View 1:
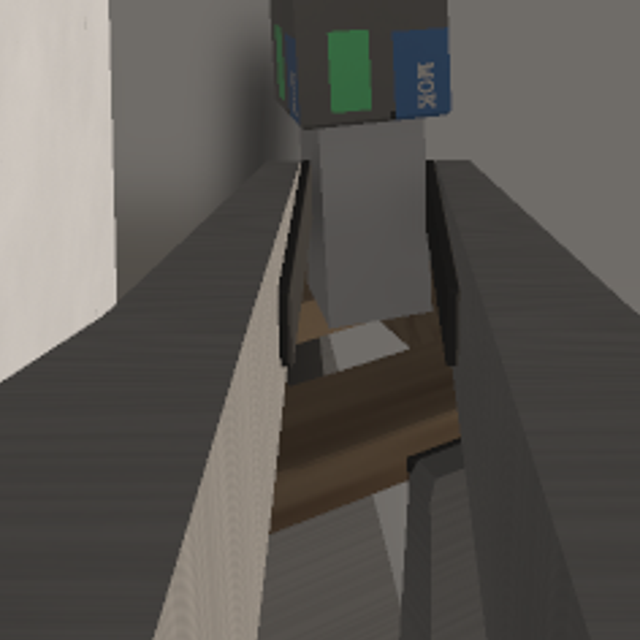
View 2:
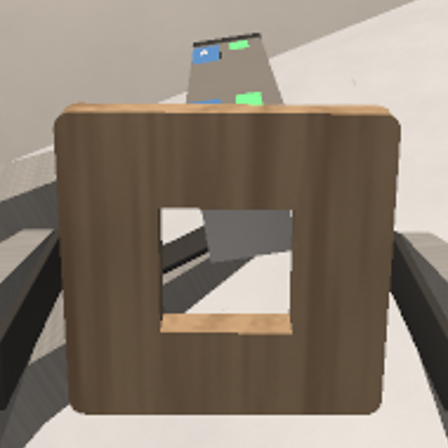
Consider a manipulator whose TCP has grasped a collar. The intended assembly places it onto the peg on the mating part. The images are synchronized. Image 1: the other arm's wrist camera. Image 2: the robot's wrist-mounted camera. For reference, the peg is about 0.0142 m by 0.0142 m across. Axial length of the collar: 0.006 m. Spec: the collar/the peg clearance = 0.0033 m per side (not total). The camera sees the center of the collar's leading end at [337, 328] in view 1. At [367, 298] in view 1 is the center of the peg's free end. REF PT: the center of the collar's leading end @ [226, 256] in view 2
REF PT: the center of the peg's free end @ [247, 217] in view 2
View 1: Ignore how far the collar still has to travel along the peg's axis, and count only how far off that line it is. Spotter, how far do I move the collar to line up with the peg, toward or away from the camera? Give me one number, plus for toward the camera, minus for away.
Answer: -5 mm
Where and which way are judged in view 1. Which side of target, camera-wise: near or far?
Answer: Near.
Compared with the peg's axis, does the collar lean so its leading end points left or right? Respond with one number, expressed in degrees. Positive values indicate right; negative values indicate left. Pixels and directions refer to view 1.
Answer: -2
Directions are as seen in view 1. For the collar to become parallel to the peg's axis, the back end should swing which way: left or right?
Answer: Left
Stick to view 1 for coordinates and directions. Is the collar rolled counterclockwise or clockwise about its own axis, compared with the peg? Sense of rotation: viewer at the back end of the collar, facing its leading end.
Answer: Clockwise
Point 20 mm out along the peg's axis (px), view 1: [374, 431]
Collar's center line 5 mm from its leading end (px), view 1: [340, 363]
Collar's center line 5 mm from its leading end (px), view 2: [226, 270]
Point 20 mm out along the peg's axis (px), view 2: [254, 280]
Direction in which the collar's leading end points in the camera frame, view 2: [-0.01, -0.25, 0.97]
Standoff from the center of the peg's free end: 2 mm
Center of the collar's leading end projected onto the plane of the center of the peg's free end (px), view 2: [226, 251]
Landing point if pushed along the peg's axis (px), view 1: [336, 317]
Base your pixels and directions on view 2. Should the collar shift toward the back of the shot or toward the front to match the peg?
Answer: Toward the front
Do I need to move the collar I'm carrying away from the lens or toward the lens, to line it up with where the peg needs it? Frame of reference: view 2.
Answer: I need to move it toward the lens.
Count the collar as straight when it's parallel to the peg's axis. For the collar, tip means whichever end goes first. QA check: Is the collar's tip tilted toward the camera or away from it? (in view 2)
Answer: The tip is tilted 2° away from the camera.
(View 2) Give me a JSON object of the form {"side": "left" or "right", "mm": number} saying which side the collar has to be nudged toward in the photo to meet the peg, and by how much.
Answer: {"side": "right", "mm": 4}
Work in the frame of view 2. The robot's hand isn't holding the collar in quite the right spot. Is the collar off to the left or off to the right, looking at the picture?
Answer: It's off to the left.
